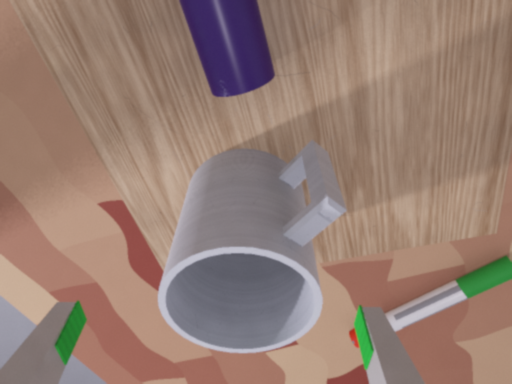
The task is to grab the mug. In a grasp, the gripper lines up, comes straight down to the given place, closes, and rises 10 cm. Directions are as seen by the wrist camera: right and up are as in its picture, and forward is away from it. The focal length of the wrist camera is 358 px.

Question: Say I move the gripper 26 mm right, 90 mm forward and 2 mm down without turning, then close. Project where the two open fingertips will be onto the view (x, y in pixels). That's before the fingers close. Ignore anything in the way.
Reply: (207, 259) and (357, 262)

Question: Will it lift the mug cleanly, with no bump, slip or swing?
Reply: Yes.

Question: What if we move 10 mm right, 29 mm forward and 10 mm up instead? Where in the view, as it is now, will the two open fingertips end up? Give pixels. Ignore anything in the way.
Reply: (144, 259) and (360, 262)

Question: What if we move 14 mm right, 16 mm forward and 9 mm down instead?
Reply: (146, 322) and (385, 326)

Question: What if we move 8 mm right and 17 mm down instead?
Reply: (110, 367) and (383, 371)

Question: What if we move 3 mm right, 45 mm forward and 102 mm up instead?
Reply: (141, 38) and (335, 41)
